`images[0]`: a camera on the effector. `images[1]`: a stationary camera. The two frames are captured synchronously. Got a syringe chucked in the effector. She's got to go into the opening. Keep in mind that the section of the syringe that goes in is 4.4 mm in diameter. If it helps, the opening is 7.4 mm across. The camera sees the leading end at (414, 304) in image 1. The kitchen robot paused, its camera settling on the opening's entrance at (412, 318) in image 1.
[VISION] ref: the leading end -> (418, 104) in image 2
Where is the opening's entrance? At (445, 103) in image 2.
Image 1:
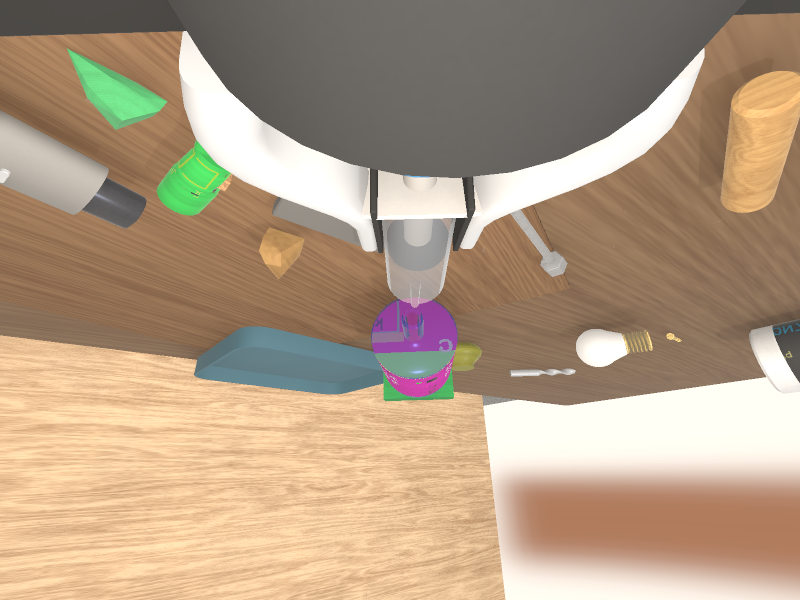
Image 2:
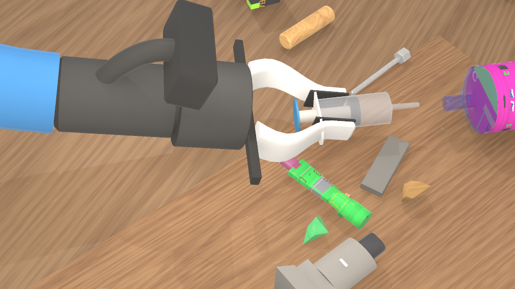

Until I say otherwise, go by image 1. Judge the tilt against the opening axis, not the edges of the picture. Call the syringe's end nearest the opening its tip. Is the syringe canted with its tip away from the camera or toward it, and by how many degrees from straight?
Tip toward the camera, 2.8°
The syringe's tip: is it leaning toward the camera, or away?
toward
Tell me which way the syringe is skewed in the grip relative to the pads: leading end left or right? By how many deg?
0.0 degrees
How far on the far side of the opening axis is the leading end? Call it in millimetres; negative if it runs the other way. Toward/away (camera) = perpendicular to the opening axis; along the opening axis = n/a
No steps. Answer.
-0.8
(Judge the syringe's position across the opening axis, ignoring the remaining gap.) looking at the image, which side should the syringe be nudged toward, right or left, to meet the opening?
left
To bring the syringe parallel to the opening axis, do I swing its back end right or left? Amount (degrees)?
left, 3.4 degrees
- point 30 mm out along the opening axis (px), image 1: (409, 293)
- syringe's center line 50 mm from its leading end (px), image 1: (417, 237)
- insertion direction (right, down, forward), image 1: [0.07, 0.42, 0.91]
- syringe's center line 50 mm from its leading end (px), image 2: (351, 111)
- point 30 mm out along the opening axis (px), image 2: (405, 108)
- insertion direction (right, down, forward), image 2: [0.99, -0.12, 0.12]
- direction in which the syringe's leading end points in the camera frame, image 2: [0.99, -0.11, 0.04]
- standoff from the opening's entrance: 19.7 mm
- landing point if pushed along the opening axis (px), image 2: (444, 101)
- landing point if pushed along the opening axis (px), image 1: (416, 319)
